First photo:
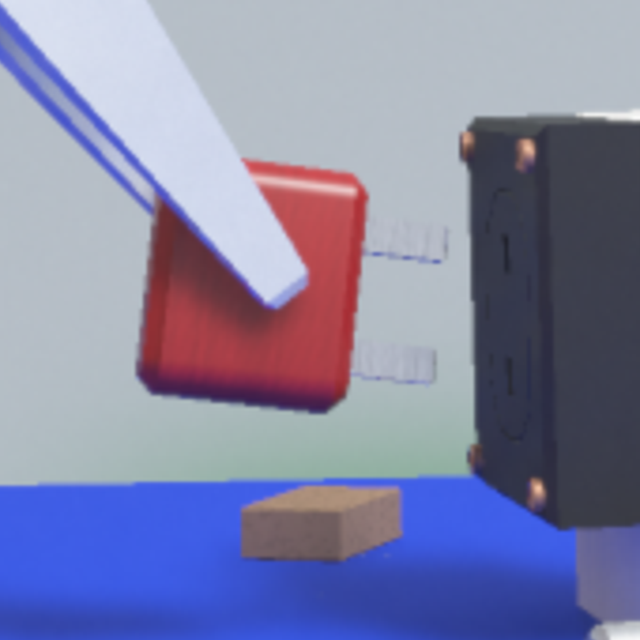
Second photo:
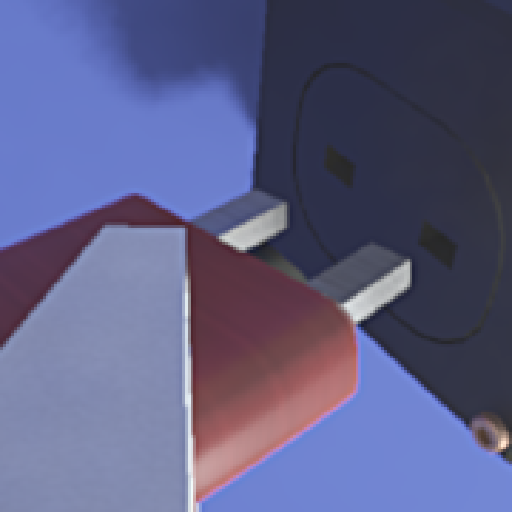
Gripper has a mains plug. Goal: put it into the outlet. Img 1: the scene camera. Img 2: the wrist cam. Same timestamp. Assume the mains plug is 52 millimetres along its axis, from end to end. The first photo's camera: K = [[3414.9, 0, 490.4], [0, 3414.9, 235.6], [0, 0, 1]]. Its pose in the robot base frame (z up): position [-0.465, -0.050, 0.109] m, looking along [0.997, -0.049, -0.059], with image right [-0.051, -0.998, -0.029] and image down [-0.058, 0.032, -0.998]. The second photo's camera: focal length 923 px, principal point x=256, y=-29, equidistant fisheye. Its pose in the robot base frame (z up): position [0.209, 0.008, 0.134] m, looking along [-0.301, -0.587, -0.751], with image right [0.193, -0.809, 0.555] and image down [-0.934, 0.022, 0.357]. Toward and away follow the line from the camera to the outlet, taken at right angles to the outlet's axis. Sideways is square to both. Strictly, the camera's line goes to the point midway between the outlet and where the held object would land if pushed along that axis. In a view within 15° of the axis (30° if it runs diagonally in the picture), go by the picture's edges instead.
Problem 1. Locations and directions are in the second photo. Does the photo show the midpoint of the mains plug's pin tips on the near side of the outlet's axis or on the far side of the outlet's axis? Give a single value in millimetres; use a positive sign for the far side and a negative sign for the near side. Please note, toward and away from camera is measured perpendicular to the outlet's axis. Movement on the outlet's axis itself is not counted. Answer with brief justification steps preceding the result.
The second photo: leading end at x=329, y=233, outlet at x=386, y=203
The first photo: leading end at x=439, y=305, outlet at x=508, y=315
Let g be the gap along the axis, d the offset away from the second photo's camera, and s the offset downward in the second photo
s ≈ 0.9 mm
In the second photo it looks 8.6 mm out along the axis: 0.81 g + 0.59 d = 8.6
In the first photo it looks 12.1 mm out along the axis: 0.98 g - 0.14 d - 0.15 s = 12.1
Solving: g = 12.2 mm, d = -2.1 mm
So: -2.1
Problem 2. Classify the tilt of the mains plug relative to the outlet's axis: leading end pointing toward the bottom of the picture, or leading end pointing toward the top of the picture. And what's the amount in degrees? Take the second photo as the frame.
up, 7 deg
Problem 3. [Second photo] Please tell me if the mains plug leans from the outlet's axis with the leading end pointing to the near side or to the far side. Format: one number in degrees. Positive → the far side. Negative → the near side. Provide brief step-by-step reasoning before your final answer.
Leading end at x=329, y=233
20 mm back along its center line: x=217, y=296
If it were straight, that would be at x=202, y=282
The difference has a component of 7.5 px to the near side
At about 3.31 px/mm, that's 7.5 / 3.31 = 2.3 mm
Its back end leans asin(2.3 / 20) = 7° that way, so its leading end points to the far side
So: +7
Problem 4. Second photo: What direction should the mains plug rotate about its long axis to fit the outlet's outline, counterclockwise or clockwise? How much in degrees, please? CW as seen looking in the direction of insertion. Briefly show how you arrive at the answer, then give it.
Across its leading end, its midline runs from x=329, y=221 to x=329, y=245
Matched to the outlet, that would run from x=331, y=222 to x=327, y=244
So it's rolled about 10° counterclockwise
So: clockwise, 10 deg
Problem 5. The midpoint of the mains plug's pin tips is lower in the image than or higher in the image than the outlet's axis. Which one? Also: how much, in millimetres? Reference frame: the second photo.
lower, 0.9 mm
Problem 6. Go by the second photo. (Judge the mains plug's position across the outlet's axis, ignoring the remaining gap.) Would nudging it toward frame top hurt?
No
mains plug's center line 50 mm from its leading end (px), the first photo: x=162, y=272
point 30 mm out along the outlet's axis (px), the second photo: x=207, y=272
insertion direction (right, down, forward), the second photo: [0.83, -0.16, 0.54]
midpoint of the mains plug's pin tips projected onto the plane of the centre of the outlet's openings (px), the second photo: x=396, y=206
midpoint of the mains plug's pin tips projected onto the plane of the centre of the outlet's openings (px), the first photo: x=506, y=302
